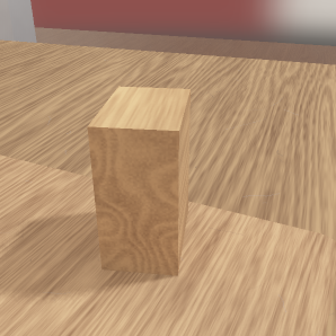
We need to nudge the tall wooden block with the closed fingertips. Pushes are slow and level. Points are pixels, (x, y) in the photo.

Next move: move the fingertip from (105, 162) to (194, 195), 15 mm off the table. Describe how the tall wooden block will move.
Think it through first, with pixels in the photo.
In the photo, it goes mostly right.
The center of mass is at (147, 177). Projected to the push's height, it's at (148, 210).
The push's line passes above the center of mass.
Pushing right, above the center of mass, turns it clockwise.
Answer: It slides, and turns clockwise by about 20° (seen from above).
